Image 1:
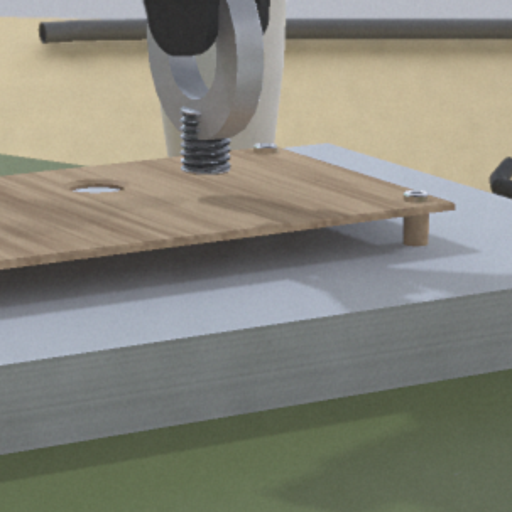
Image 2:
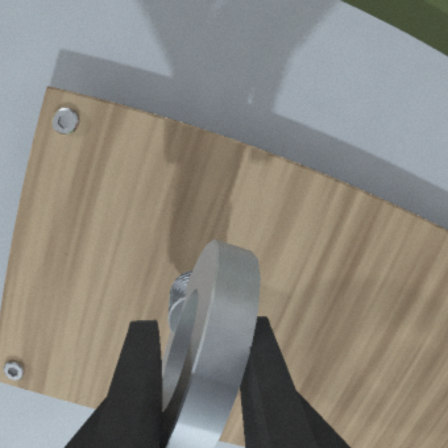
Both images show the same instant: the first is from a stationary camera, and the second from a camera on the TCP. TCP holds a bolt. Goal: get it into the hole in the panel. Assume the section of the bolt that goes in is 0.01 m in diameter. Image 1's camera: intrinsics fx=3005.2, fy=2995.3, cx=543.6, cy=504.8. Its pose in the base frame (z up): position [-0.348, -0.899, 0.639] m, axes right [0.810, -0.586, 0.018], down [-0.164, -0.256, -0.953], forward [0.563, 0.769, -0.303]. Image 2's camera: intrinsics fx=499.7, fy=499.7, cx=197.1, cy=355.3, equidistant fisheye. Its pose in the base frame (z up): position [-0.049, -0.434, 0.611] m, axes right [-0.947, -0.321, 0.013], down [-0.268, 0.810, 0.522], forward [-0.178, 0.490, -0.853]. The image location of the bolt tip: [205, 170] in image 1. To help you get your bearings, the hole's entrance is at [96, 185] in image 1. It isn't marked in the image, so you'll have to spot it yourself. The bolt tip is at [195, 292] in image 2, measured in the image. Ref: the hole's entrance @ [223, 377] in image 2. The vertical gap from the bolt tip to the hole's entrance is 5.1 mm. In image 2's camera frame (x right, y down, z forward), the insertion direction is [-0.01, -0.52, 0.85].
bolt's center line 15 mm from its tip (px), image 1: [205, 93]
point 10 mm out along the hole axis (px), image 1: [95, 135]
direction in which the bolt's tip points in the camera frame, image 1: [-0.03, 0.95, 0.31]
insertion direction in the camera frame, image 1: [-0.02, 0.95, 0.30]
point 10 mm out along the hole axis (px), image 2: [225, 403]
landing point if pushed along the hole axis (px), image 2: [195, 282]
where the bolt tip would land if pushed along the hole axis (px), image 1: [206, 196]
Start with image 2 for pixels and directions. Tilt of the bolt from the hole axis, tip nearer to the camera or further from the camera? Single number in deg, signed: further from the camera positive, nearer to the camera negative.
+1
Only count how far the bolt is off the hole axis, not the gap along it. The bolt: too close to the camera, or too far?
Too close
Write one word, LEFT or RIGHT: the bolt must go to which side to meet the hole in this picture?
RIGHT
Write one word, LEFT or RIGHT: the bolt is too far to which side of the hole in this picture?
LEFT
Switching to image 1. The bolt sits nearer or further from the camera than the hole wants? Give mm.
Nearer, 11.1 mm.
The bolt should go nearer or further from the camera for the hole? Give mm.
Further, 11.1 mm.
